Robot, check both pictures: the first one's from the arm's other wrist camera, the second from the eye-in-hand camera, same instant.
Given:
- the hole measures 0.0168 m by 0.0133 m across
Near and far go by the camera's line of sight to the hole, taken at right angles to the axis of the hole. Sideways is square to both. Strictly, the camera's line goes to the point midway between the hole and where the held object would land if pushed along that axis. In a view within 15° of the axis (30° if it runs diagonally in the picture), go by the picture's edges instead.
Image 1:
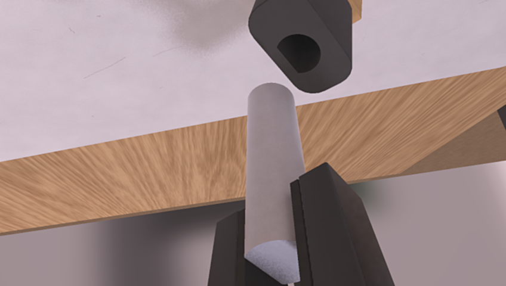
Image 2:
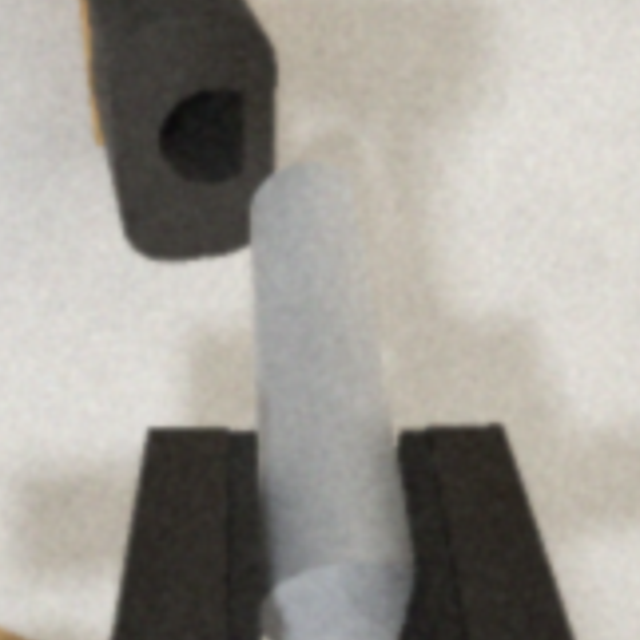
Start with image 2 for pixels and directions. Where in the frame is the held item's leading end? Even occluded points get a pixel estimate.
(311, 214)
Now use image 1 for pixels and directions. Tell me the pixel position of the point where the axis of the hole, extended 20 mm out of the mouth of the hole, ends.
(292, 86)
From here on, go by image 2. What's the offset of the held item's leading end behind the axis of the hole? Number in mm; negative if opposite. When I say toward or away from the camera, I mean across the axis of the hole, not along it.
+3.2
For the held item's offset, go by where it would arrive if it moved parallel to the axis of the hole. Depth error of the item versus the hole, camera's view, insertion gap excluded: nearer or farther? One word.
farther
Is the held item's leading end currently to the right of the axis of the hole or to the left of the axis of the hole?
right
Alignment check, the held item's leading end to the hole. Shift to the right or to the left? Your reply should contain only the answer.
left
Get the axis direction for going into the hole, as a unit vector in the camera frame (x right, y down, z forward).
[-0.21, -0.63, 0.75]
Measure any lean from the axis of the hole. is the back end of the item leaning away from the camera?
no
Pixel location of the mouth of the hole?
(213, 137)
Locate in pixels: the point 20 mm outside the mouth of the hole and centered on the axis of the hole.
(242, 209)
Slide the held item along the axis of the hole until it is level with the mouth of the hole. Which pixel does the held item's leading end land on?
(269, 131)
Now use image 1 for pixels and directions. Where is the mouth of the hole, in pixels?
(298, 54)
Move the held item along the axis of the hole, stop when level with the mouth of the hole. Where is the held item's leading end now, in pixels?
(279, 65)
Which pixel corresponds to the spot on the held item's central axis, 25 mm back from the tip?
(273, 150)
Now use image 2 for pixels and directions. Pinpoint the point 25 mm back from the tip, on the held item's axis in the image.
(324, 334)
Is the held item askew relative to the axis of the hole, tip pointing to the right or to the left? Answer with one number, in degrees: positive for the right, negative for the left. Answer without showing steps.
+11
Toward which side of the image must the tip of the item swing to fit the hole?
Left
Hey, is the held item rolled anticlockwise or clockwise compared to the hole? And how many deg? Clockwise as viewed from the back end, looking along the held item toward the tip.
0°
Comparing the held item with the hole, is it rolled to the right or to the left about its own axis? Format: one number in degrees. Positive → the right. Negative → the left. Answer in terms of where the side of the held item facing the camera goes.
0
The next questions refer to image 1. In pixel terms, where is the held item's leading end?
(270, 103)
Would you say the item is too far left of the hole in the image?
Yes
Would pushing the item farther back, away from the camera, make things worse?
Yes
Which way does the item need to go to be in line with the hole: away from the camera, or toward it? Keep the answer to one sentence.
It needs to go toward the camera.
